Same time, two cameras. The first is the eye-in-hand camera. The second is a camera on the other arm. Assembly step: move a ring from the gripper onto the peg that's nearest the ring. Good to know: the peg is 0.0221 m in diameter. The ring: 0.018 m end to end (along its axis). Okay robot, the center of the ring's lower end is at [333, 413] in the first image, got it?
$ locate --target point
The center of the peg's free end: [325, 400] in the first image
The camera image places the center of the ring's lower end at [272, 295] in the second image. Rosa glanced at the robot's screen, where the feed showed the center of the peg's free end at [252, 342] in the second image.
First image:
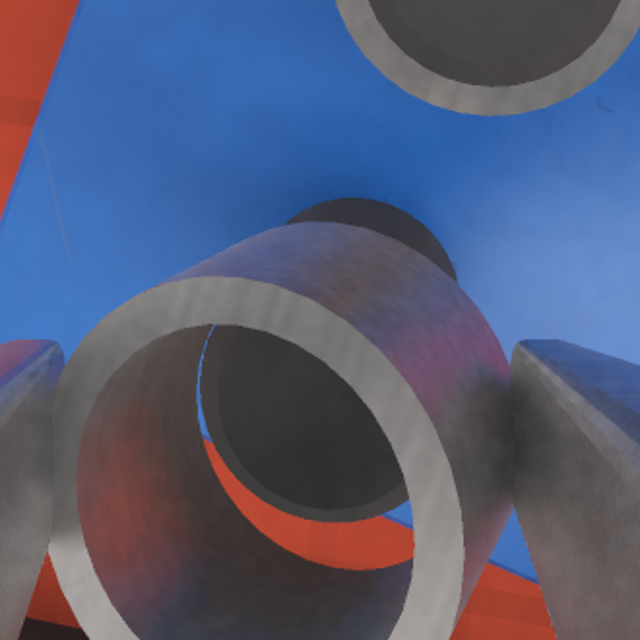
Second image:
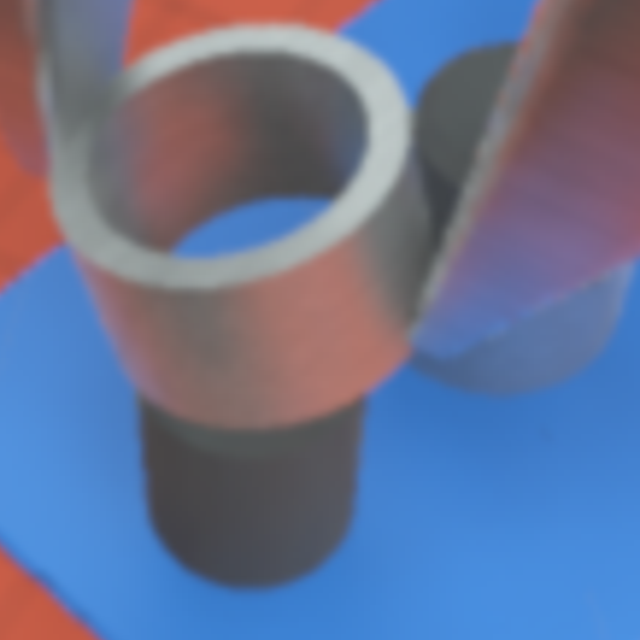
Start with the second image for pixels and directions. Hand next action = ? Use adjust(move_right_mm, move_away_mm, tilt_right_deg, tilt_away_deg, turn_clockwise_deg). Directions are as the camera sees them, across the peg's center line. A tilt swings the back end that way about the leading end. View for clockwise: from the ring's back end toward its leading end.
adjust(-1.8, -0.7, 13, -6, 0)

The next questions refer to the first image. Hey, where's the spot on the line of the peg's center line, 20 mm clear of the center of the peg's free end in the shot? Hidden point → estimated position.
[291, 508]

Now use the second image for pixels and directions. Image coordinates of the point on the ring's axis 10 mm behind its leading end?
[248, 218]

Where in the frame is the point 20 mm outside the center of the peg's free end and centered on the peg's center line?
[253, 206]

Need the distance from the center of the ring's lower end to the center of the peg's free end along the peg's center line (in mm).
6.5

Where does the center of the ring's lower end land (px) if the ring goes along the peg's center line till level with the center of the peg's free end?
[271, 336]

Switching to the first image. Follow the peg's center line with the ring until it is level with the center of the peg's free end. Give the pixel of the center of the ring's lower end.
[341, 384]
